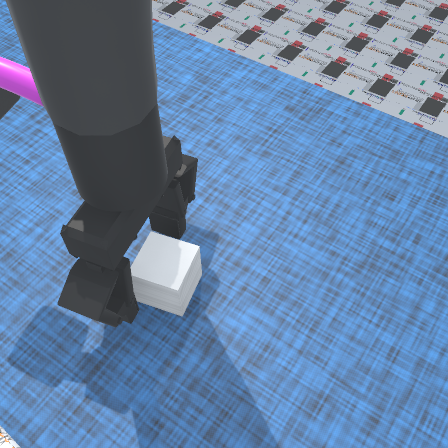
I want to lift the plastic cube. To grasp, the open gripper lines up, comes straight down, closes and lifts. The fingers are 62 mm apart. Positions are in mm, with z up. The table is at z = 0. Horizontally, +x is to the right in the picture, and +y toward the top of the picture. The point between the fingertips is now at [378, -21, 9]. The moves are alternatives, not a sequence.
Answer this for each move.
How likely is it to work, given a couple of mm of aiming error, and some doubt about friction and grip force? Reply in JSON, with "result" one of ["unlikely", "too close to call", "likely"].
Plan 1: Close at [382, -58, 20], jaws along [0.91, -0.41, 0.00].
{"result": "too close to call"}
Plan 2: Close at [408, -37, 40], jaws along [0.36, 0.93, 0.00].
{"result": "unlikely"}
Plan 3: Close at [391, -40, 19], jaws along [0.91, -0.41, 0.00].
{"result": "likely"}
